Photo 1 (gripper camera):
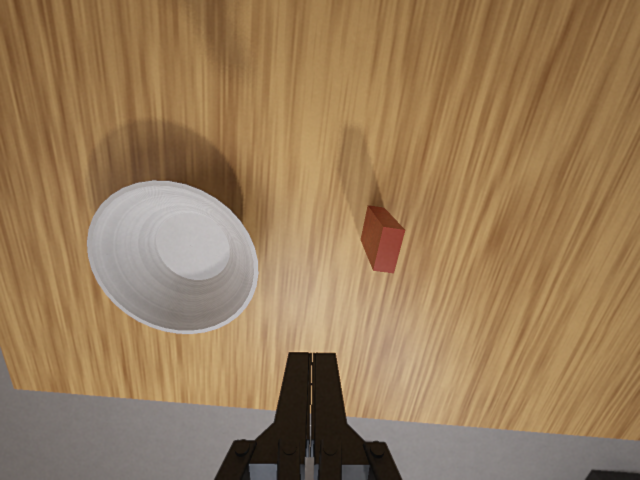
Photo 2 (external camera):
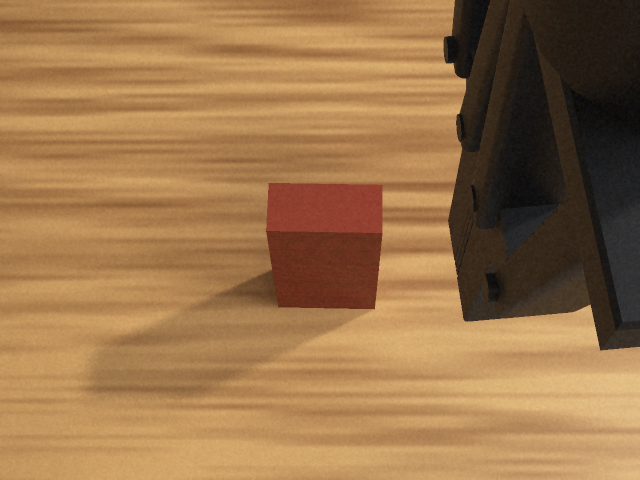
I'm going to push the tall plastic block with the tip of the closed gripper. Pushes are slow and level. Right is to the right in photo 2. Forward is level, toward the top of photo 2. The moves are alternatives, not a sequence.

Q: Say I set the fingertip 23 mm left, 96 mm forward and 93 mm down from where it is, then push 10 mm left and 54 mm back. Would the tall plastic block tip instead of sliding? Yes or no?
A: Yes

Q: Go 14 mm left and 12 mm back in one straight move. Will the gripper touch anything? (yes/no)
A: no
